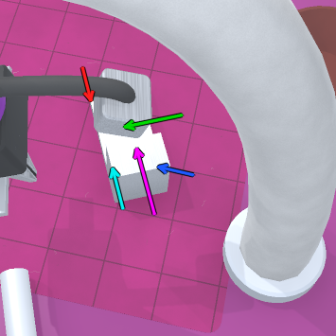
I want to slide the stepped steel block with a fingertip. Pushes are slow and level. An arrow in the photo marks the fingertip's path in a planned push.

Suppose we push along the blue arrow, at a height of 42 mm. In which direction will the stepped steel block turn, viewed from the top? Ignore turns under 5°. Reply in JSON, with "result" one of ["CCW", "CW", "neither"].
{"result": "CW"}
